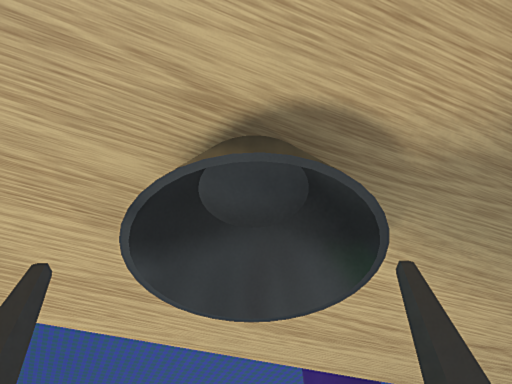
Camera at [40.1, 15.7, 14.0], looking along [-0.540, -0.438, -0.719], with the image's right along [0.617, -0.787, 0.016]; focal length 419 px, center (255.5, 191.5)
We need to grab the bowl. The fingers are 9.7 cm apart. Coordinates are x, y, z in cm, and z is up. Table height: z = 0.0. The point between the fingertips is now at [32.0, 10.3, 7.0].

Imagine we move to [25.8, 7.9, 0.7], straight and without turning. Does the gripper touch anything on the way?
Yes.

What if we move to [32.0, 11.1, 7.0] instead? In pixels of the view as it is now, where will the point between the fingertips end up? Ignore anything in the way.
[201, 255]

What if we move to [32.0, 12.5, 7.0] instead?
[155, 235]

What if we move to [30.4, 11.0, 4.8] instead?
[183, 228]

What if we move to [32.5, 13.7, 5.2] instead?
[134, 158]

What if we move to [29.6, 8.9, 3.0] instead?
[222, 226]

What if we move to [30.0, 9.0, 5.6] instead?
[224, 272]
